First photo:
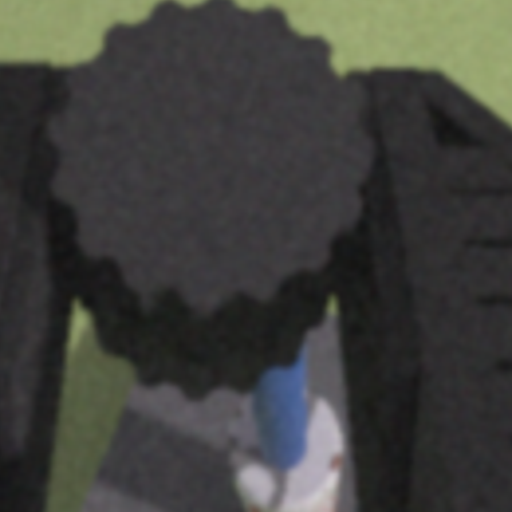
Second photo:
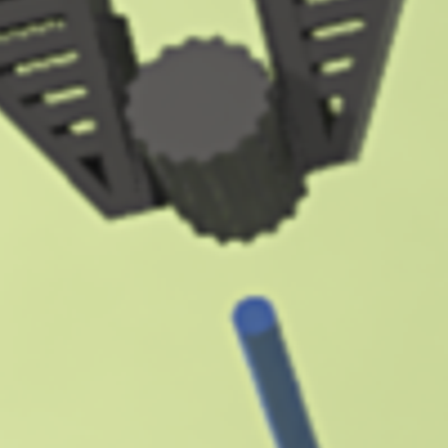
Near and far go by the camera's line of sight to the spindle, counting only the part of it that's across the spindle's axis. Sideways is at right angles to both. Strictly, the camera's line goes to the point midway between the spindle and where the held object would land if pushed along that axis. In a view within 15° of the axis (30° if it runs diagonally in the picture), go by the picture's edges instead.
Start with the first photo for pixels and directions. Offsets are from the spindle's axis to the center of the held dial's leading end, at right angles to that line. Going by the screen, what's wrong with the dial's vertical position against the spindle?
It's low
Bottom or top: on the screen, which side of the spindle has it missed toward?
bottom
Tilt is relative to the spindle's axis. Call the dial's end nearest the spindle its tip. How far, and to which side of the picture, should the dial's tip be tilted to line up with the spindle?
5° to the right
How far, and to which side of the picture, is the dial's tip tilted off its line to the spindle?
5° to the left
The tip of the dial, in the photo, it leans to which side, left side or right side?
left
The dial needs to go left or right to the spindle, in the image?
Right
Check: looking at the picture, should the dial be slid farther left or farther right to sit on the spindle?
Farther right
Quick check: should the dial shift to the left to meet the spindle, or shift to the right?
It should shift to the right.
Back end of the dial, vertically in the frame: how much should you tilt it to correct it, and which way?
3°, down
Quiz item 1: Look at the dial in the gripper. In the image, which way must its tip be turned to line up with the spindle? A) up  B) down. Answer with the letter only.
A
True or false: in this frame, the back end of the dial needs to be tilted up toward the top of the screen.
False
